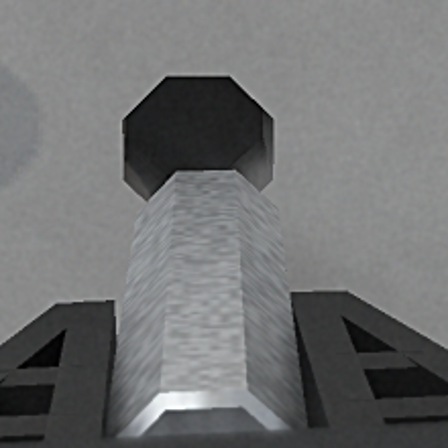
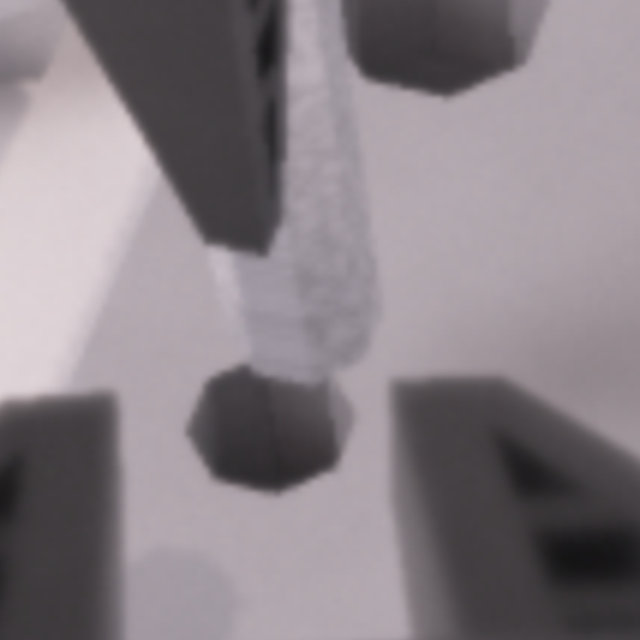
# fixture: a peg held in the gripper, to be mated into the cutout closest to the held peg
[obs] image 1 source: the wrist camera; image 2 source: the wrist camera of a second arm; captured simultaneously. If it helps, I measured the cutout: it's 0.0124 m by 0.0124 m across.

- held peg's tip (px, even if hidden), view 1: (208, 237)
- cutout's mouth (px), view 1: (198, 149)
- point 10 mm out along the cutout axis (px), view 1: (201, 179)
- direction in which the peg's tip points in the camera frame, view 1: [-0.04, -0.30, 0.95]
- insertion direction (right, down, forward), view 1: [-0.07, -0.31, 0.95]
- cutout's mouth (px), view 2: (271, 423)
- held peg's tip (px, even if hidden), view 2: (305, 325)
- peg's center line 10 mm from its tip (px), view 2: (292, 246)
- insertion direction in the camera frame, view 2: [0.04, 0.56, 0.83]
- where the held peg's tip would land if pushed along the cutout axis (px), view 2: (317, 429)
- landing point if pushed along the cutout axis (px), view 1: (203, 192)

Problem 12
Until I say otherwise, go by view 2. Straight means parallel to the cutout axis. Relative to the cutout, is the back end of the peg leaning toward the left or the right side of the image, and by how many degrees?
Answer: Toward the left side, 1.6 degrees

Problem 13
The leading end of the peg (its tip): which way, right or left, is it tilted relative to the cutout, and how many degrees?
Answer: Right, 1.6°

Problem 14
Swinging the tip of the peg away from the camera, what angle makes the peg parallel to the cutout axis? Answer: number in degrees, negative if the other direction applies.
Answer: -1.1

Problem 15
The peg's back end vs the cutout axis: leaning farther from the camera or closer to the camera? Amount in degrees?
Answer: 1.1° closer

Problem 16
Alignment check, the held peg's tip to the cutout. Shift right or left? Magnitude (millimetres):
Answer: 3.5 mm left

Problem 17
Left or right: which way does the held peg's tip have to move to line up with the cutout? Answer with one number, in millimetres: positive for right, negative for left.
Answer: -3.5

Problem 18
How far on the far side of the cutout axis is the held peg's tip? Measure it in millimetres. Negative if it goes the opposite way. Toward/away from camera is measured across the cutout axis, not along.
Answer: -1.1

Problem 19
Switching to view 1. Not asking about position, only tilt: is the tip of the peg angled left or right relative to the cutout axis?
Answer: right

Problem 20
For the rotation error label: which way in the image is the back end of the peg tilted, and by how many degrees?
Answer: Left, 1.6°
